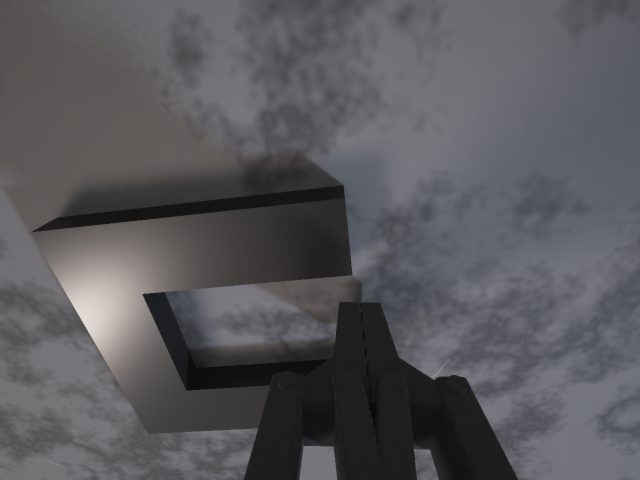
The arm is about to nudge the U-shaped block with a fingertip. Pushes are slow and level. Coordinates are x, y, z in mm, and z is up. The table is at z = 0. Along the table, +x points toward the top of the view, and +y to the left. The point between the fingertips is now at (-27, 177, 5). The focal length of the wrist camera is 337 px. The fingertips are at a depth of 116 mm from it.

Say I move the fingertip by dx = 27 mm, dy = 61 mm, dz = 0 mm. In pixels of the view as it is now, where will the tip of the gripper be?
(166, 251)

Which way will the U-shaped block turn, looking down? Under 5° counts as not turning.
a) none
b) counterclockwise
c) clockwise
b
